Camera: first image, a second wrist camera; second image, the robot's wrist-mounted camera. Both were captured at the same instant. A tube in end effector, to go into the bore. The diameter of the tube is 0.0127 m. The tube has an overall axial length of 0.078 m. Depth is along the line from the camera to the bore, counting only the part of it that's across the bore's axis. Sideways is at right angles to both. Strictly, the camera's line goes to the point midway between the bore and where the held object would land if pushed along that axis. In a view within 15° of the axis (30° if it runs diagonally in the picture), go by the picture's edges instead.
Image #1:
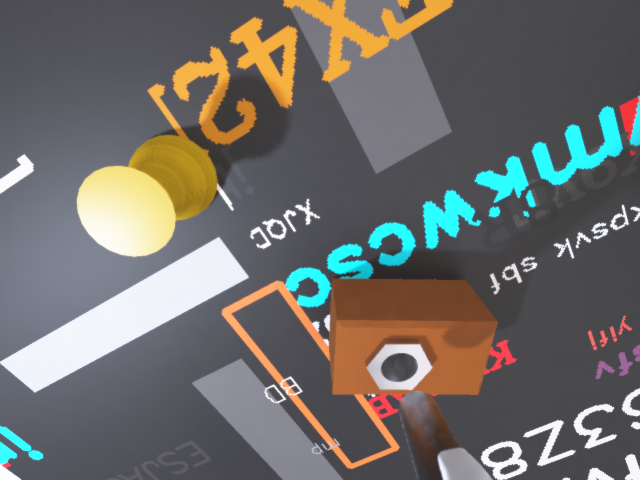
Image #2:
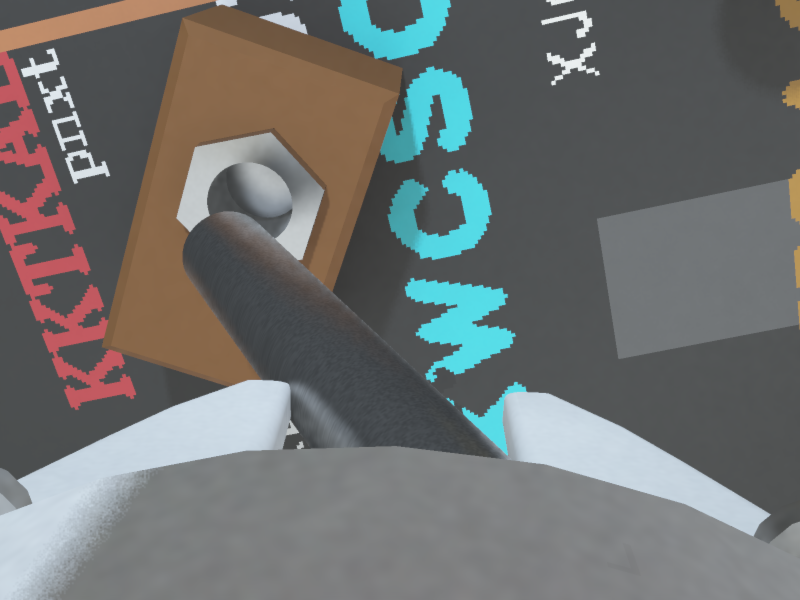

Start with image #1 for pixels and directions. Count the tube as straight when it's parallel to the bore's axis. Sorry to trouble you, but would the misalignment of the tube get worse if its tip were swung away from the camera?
Yes
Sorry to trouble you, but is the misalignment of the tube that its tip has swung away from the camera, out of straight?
Yes
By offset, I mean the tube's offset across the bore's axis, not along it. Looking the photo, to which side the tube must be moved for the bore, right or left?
Left
